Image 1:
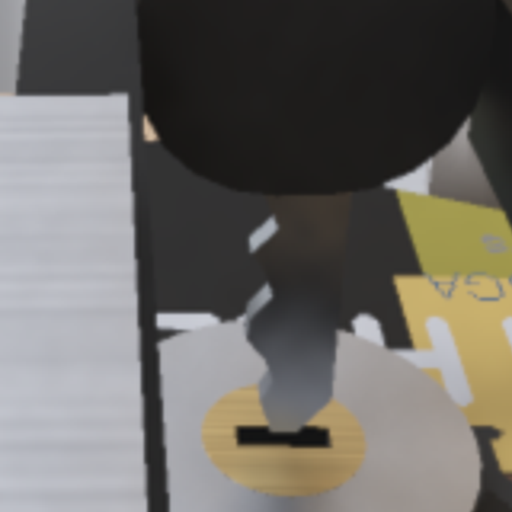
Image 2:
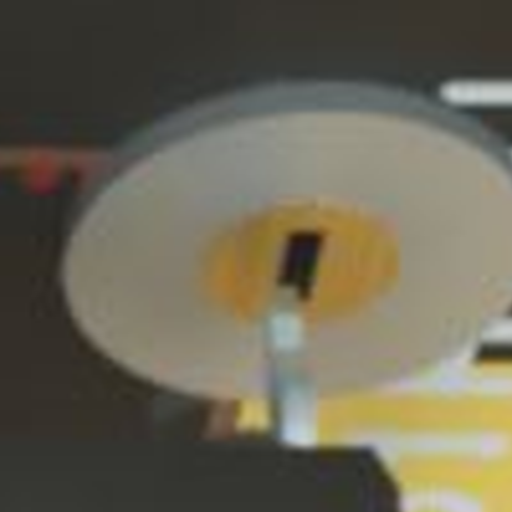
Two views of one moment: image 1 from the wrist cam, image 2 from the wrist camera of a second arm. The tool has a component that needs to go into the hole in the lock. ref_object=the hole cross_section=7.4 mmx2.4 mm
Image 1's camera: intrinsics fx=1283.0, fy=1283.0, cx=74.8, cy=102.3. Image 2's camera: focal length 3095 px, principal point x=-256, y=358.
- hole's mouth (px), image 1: x=282, y=436
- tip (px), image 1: x=282, y=423
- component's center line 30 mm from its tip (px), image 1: x=307, y=71
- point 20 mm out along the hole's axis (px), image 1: x=298, y=222
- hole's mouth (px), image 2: x=298, y=265
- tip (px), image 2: x=279, y=296
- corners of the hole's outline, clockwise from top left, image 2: x=288, y=229, x=326, y=230, x=308, y=301, x=271, y=300
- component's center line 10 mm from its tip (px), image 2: x=292, y=425
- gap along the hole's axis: 2.7 mm
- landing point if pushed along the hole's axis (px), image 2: x=275, y=262
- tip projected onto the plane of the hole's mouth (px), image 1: x=280, y=450
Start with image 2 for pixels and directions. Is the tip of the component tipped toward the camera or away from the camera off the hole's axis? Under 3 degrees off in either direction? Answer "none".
none
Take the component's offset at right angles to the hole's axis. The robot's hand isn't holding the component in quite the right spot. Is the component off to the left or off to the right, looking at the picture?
It's off to the left.
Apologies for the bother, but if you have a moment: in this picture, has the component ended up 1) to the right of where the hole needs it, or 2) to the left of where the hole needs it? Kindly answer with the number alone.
2
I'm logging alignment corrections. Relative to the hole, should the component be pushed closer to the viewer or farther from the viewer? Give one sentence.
It should be pushed farther from the viewer.
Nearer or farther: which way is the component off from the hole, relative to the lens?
Nearer
